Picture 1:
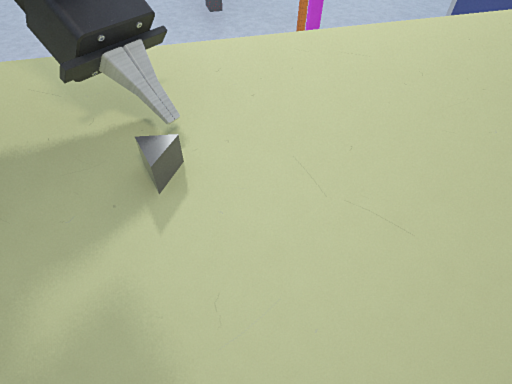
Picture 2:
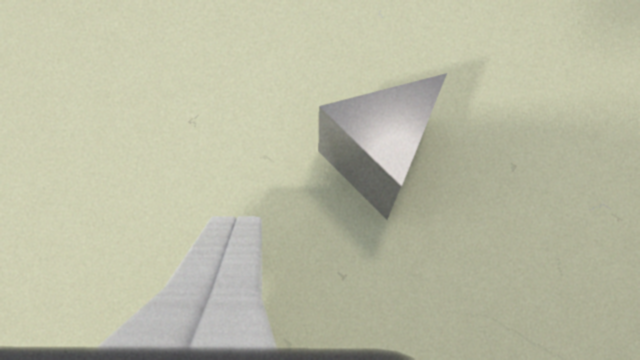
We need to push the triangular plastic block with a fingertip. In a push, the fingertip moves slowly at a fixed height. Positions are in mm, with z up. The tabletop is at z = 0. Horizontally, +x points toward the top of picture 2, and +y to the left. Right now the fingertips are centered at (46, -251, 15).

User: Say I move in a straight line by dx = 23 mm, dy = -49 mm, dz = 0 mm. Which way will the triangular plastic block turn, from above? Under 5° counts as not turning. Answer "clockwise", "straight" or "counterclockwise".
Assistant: counterclockwise

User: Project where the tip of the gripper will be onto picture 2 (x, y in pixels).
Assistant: (411, 148)

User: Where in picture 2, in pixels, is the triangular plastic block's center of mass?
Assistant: (383, 142)
